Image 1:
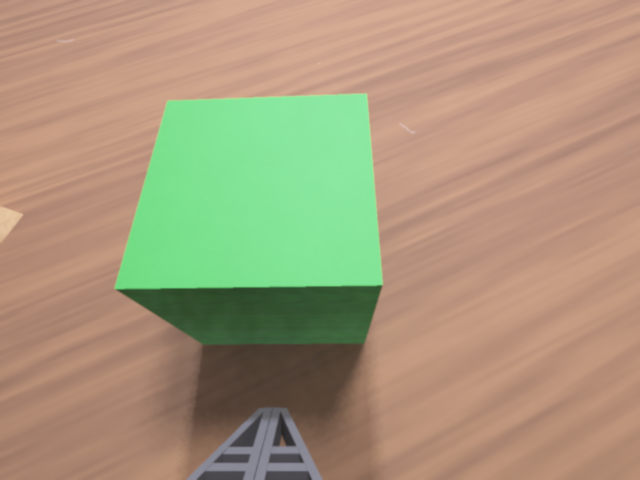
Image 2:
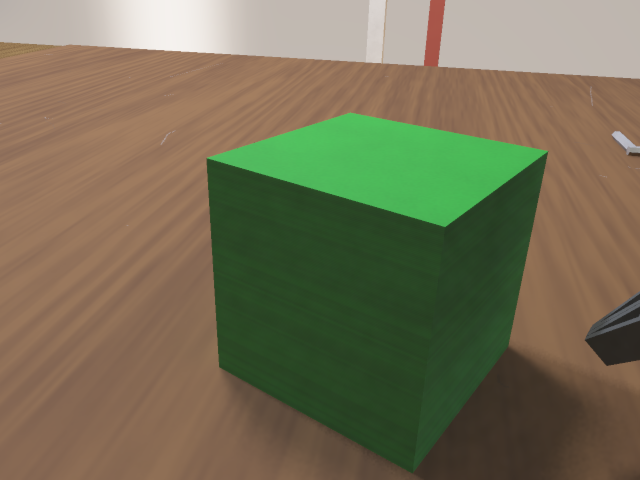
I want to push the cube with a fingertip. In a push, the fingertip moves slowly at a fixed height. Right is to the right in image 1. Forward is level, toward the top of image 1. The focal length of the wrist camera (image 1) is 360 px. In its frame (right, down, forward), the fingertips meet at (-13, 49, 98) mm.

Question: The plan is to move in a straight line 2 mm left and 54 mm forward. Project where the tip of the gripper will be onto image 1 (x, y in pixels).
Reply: (276, 241)

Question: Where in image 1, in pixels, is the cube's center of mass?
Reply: (275, 233)

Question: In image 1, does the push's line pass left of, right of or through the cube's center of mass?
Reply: Through it

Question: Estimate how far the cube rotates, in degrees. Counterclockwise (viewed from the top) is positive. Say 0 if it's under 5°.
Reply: 0

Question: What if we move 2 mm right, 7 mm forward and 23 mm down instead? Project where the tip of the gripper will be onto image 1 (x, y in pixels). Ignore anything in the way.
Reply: (293, 396)

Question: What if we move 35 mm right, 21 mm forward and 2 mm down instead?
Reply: (396, 342)
